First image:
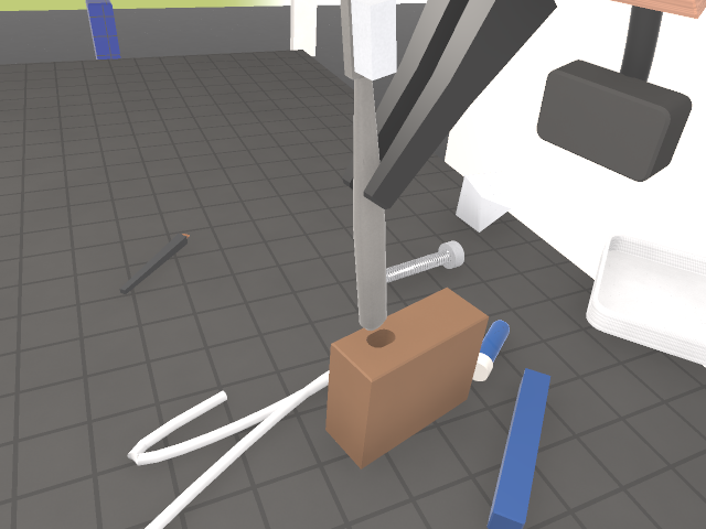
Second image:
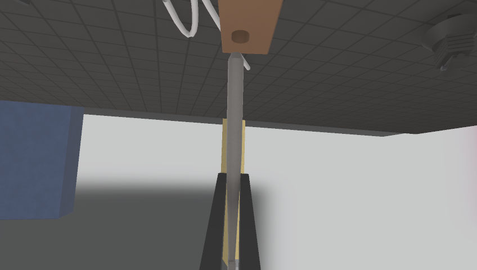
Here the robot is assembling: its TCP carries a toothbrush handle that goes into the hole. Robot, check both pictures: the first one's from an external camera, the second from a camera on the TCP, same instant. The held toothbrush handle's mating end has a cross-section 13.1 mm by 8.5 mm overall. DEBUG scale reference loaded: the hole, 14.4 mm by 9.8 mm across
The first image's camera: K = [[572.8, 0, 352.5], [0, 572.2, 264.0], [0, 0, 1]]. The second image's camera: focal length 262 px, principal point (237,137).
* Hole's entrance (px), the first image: (381,338)
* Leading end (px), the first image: (373,325)
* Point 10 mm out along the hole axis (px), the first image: (383,321)
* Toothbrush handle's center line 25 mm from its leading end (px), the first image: (371,284)
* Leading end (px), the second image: (236,54)
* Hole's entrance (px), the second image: (240,37)
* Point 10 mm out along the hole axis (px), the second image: (239,54)
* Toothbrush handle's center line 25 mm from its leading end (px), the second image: (235,99)
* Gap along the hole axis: 8.1 mm
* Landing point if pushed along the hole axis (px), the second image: (236,40)
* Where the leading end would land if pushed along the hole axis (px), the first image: (371,338)

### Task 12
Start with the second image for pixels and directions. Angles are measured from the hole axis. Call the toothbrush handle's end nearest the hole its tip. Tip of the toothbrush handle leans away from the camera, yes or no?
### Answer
No

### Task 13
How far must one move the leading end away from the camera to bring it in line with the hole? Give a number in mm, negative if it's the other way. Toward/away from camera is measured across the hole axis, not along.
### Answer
-3.7

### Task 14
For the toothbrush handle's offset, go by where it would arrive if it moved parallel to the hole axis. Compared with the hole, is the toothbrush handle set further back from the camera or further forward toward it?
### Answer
Further back

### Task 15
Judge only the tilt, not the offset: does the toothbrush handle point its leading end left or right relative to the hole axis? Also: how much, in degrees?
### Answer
0.4° left

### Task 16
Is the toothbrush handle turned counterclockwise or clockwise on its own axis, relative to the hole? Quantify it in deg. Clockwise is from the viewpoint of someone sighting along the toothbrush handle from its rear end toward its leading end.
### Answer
2.9° clockwise

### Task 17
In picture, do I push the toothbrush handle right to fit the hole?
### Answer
Yes

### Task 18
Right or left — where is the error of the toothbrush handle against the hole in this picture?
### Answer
Left

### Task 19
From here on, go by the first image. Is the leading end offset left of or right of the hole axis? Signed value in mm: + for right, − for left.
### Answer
-4.1
